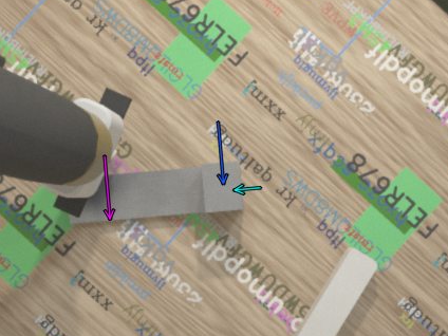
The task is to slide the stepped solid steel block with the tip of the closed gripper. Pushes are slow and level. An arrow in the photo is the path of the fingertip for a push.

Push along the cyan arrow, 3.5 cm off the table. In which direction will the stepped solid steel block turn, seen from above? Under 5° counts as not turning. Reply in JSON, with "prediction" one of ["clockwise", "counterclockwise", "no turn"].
{"prediction": "no turn"}
